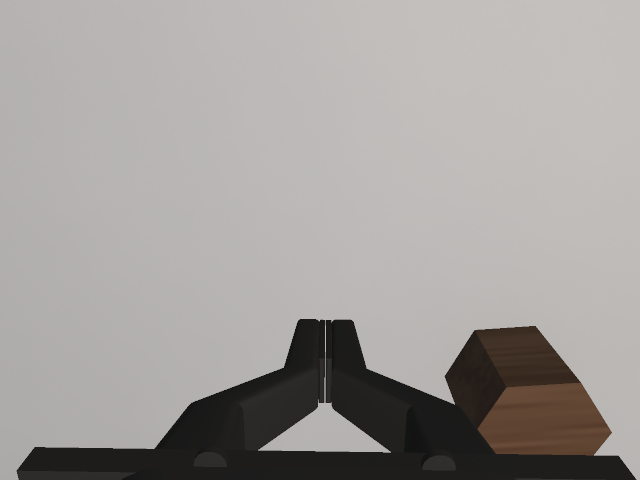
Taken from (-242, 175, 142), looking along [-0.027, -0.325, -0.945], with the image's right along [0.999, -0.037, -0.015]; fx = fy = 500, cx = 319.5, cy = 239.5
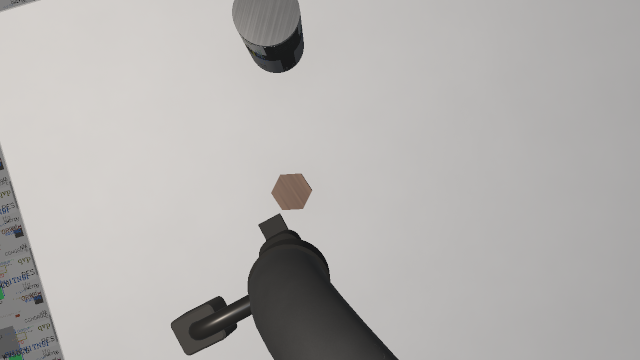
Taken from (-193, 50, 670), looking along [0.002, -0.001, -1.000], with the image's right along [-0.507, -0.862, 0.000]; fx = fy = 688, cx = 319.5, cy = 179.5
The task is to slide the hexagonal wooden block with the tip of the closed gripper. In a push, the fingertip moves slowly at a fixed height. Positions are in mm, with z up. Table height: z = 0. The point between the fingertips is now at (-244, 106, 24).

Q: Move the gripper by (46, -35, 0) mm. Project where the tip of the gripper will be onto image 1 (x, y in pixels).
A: (489, 442)

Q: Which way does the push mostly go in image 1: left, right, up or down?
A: right

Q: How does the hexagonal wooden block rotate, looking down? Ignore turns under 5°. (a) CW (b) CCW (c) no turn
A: b

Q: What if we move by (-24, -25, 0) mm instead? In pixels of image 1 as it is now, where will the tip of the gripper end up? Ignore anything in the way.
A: (242, 418)

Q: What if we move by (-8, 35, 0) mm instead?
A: (289, 212)

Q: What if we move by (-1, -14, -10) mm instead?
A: (324, 365)
